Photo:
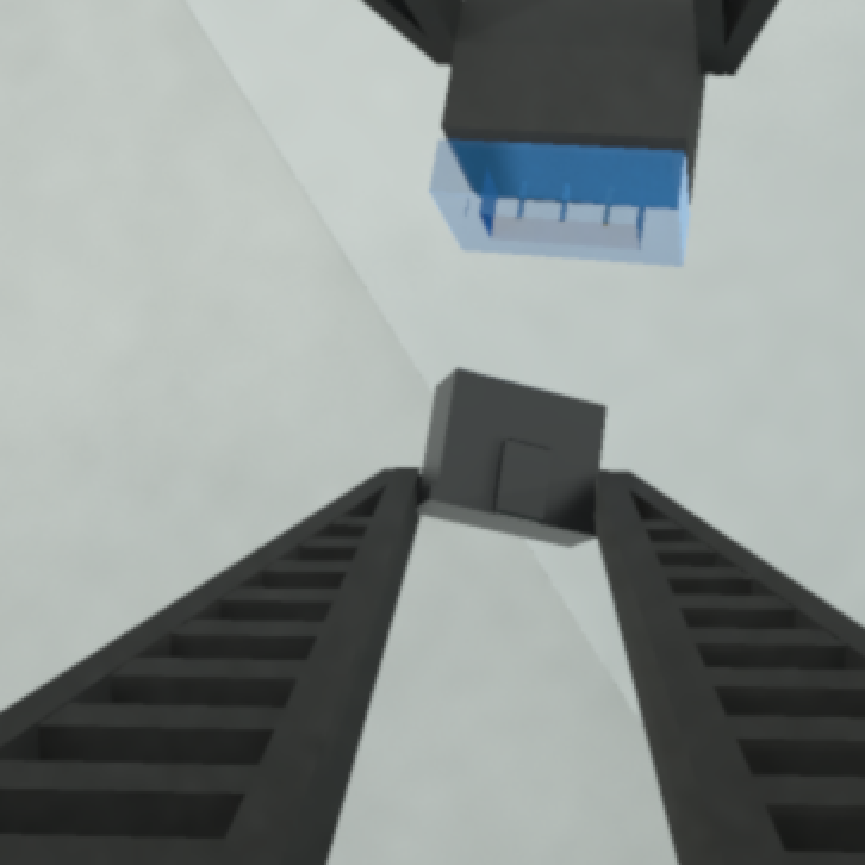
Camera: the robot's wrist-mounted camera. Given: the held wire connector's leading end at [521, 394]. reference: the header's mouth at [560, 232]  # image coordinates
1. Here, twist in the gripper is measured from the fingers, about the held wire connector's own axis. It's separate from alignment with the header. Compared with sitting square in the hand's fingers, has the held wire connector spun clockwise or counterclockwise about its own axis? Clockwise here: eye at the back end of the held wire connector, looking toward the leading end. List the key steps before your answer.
Across its leading end, its midline runs from [445, 375] to [593, 412]
Square in the fingers, that would run from [442, 384] to [600, 404]
So it's rolled about 21° clockwise
Final answer: Clockwise
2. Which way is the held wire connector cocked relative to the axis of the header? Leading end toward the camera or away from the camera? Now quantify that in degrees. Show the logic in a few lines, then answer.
Leading end at [521, 394]
10 mm back along its center line: [510, 467]
If it were straight, that would be at [509, 468]
The difference has a component of 1.2 px toward the camera
At about 1.37 px/mm, that's 1.2 / 1.37 = 0.9 mm
Its back end leans asin(0.9 / 10) = 5° that way, so its leading end points away from the camera
Final answer: Away, 5°
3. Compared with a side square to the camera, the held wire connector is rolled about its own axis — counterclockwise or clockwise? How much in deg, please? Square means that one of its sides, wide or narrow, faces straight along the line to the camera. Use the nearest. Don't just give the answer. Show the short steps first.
Across its leading end, its midline runs from [445, 375] to [593, 412]
Square to the camera, that would run from [441, 383] to [600, 405]
So it's rolled about 19° clockwise
Final answer: Clockwise, 19°
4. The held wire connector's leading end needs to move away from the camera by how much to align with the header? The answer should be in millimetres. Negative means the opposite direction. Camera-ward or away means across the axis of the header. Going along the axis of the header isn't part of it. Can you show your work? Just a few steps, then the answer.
Leading end at [521, 394], header at [560, 232]
Gap along the axis ≈ 23.9 mm
Pushed straight in, it lands at [546, 225]
Its miss has a component of 4.6 px toward the camera
Scale that way ≈ 2.75 px/mm
Offset = 4.6 / 2.75 = 1.7 mm
Final answer: 1.7
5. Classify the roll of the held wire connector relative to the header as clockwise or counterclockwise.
Clockwise
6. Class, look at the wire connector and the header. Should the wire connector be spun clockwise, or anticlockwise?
anticlockwise
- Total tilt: 5°
